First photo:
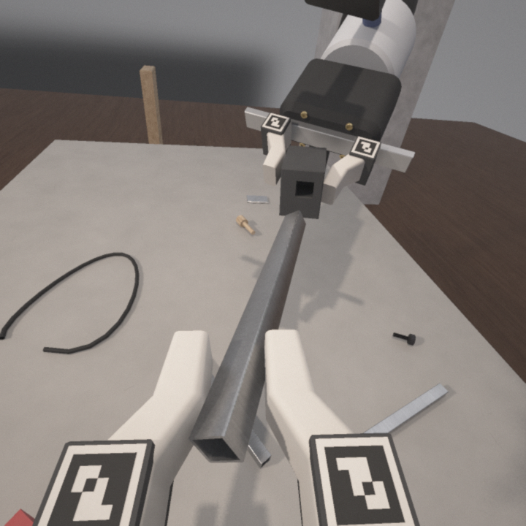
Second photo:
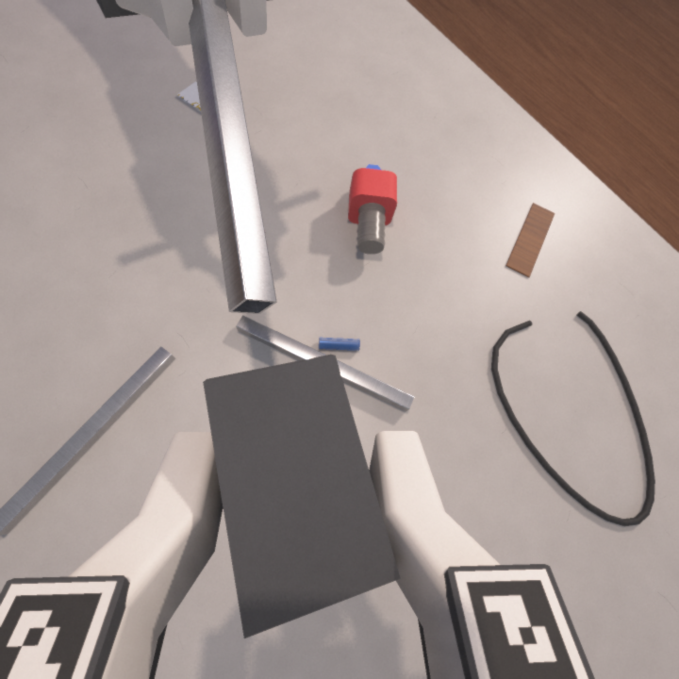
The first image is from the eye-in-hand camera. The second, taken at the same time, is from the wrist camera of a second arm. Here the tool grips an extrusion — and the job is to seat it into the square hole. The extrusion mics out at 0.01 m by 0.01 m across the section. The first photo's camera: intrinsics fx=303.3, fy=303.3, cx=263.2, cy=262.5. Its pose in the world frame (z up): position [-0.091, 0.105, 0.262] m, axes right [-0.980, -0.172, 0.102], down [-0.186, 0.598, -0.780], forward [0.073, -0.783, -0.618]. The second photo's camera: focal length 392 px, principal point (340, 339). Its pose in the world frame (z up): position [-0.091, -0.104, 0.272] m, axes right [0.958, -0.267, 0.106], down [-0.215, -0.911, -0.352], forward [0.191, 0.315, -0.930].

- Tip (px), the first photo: (295, 220)
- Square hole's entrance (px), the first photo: (304, 189)
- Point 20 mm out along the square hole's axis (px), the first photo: (302, 204)
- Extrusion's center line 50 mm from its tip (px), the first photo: (280, 262)
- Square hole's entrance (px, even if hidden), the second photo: (260, 385)
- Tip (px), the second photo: (253, 306)
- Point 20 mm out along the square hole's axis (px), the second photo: (244, 310)
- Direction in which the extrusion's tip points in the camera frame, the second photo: [0.20, 0.95, -0.23]
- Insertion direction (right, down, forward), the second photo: [0.27, 0.90, -0.34]
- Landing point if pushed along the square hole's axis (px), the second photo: (272, 392)
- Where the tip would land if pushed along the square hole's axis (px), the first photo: (299, 200)

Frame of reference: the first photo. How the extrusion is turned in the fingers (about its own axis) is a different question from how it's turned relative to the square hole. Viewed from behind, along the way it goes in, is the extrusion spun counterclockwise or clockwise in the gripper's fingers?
counterclockwise

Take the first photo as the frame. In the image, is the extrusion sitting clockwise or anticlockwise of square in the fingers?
anticlockwise

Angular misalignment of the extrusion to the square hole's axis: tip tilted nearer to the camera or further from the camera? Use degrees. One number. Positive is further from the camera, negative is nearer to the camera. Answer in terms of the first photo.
8

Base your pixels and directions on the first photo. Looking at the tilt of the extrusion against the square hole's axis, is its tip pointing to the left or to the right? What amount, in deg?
Right, 3°

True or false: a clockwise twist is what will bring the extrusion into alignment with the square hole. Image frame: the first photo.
True

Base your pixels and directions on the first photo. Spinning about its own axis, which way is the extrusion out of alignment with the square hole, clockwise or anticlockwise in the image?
It's out anticlockwise.

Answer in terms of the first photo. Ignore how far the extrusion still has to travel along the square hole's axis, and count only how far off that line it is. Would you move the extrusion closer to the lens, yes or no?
Yes

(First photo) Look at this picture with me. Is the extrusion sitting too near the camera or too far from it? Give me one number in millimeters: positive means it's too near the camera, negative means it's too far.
-8 mm

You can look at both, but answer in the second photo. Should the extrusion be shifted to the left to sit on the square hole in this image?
Yes
